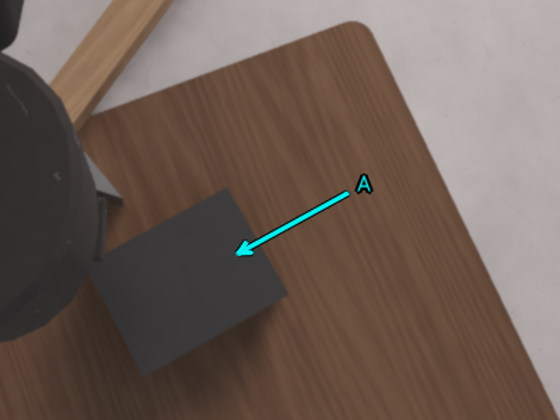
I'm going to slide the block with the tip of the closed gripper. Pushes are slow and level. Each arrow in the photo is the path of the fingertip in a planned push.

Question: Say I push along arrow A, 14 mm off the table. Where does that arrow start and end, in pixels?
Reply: From (346, 193) to (238, 253)

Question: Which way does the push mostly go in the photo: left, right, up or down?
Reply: left

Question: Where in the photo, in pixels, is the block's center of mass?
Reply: (185, 282)

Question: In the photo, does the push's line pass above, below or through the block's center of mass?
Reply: Through it

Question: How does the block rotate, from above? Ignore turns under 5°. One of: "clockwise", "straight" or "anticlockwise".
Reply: straight
